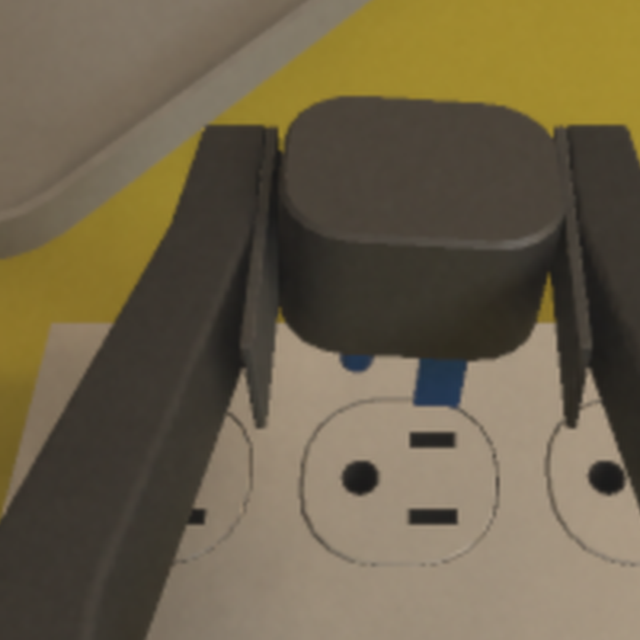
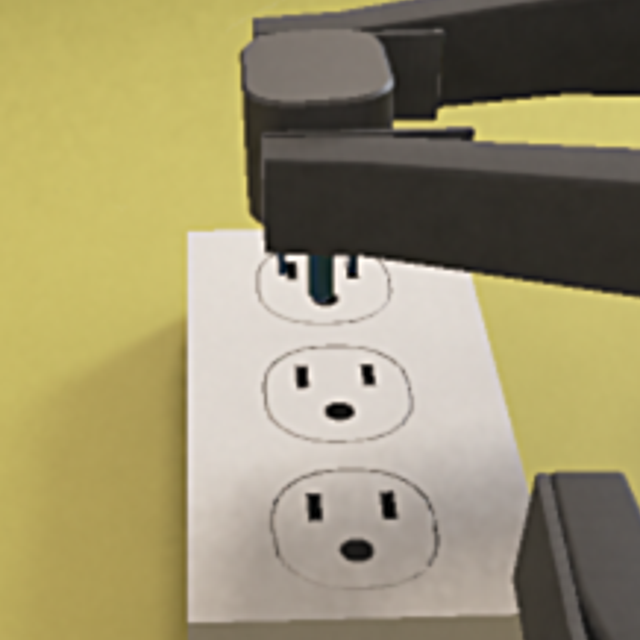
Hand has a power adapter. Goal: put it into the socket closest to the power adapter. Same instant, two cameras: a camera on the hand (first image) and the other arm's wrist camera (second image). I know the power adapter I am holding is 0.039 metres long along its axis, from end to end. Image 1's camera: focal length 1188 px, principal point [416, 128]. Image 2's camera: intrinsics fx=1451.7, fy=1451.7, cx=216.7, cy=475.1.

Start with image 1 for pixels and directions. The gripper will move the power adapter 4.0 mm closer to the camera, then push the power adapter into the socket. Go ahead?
Not yet. Tilt the power adapter's top 5 degrees left, pivoting on its tip. Then make that move, and push it straight in.
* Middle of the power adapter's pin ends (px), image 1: [398, 362]
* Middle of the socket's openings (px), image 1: [399, 477]
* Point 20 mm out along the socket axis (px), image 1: [397, 407]
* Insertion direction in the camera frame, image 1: [0.00, 0.70, 0.71]
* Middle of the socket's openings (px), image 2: [337, 392]
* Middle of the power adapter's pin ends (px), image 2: [318, 279]
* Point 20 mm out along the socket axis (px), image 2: [340, 303]
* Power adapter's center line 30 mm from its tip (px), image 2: [315, 118]
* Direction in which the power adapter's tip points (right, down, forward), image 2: [0.06, 0.81, 0.58]
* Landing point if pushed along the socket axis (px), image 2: [315, 392]
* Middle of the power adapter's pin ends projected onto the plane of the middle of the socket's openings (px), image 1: [400, 453]
